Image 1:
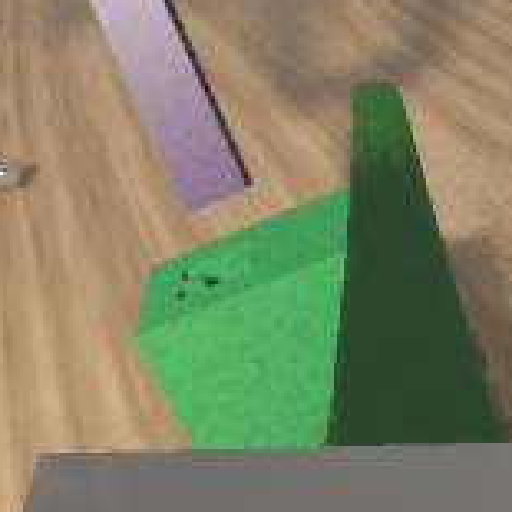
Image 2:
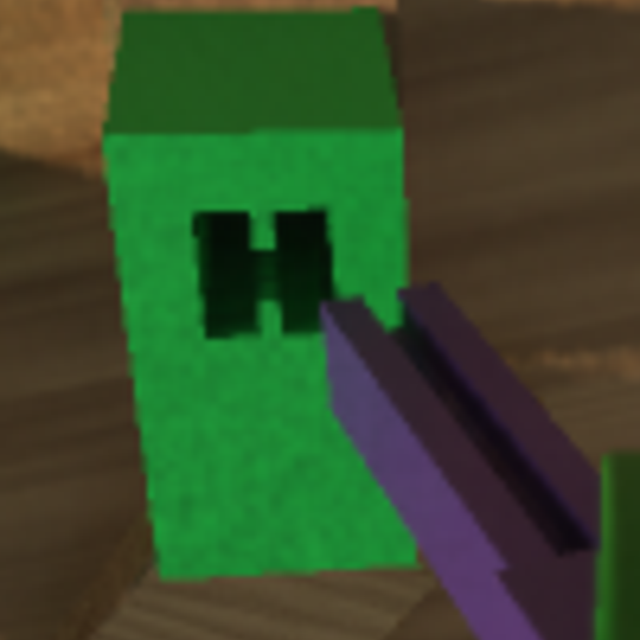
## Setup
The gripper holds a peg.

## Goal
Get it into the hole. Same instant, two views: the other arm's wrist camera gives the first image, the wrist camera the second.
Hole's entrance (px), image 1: [215, 269]
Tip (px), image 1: [220, 197]
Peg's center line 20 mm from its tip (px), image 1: [171, 87]
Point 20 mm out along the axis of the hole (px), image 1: [160, 162]
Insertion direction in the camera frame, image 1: [0.38, 0.86, 0.34]
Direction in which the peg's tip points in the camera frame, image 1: [0.40, 0.91, 0.11]
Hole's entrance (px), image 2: [266, 274]
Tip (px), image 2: [383, 347]
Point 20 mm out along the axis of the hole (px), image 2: [268, 375]
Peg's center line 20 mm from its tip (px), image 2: [458, 448]
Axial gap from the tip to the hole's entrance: 0.75 cm
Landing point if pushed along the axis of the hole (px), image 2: [378, 311]
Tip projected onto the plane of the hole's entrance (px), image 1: [239, 235]

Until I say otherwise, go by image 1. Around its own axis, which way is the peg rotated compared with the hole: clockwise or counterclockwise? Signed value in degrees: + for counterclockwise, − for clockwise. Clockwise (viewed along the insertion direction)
1.9

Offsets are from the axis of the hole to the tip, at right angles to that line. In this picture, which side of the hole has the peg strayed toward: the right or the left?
It has strayed toward the right.

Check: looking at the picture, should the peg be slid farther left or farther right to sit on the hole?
Farther left

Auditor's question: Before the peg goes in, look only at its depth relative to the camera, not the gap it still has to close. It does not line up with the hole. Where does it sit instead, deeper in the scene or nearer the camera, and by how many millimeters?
Deeper in the scene, 8.8 mm

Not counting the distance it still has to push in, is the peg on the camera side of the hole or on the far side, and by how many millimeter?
On the far side, 8.8 mm.

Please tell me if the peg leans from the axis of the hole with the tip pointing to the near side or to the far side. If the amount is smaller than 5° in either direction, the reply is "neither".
Near side

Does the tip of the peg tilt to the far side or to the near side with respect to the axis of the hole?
Near side

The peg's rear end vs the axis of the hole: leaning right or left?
Right

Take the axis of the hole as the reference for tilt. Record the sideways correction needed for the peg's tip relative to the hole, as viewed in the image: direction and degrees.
Right, 2.4°

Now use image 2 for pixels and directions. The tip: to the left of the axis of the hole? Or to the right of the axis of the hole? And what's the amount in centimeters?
0.98 cm right

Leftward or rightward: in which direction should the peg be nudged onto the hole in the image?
Leftward

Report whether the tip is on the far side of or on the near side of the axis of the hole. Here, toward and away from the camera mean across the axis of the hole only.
Far side

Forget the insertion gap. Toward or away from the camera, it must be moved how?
Toward the camera
